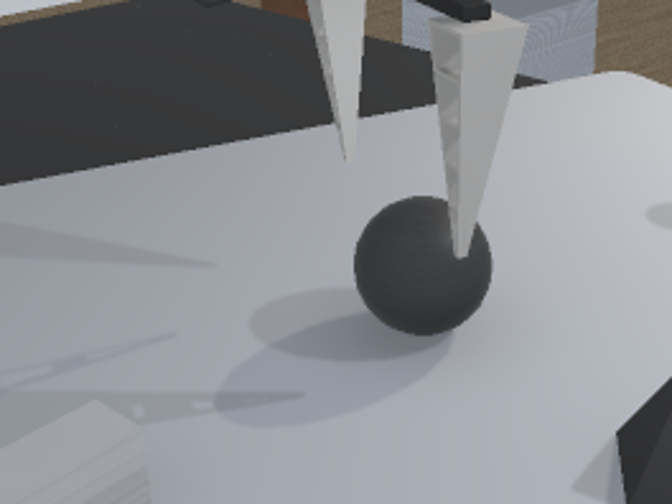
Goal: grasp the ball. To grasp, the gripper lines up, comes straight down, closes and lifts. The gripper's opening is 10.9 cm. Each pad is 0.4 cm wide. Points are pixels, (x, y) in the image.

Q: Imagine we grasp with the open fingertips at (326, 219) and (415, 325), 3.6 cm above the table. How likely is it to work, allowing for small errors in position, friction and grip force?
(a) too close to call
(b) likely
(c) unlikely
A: c
